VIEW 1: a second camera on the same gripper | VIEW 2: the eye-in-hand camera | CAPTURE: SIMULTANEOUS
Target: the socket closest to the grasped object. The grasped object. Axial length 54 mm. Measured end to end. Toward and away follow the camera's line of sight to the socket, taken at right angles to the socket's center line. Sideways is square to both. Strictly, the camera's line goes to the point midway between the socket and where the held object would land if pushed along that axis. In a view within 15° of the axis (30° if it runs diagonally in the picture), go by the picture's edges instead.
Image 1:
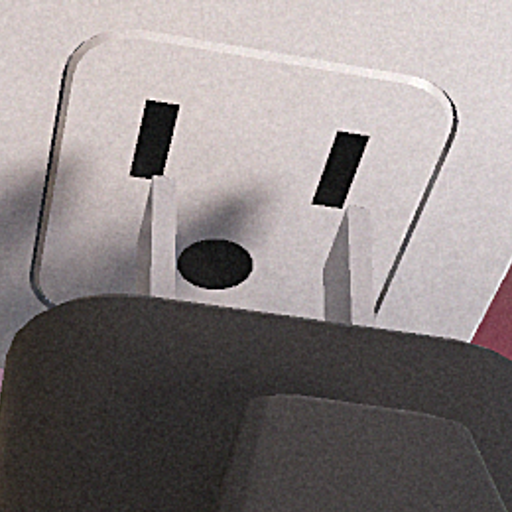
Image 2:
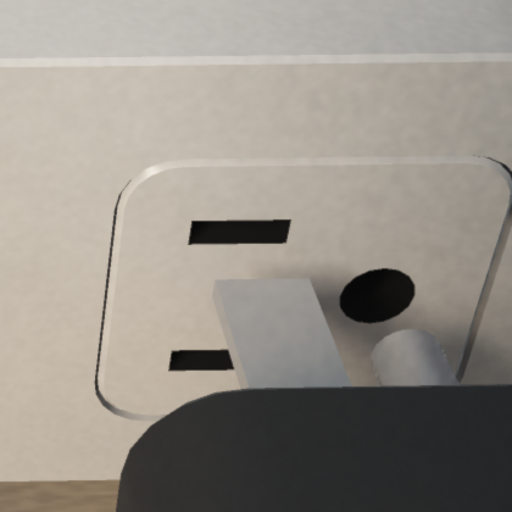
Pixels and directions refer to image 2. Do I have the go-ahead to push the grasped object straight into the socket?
Yes. It's lined up and straight, so push it straight in.
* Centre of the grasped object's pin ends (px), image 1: (235, 272)
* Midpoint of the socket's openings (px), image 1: (232, 208)
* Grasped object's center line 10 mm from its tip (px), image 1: (236, 392)
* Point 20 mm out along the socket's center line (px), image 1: (232, 449)
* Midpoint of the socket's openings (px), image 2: (297, 297)
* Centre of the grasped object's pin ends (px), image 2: (319, 349)
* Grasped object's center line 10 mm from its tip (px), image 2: (363, 465)
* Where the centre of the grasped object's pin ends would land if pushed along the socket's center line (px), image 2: (298, 294)
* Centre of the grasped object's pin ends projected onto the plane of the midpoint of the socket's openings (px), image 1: (235, 209)
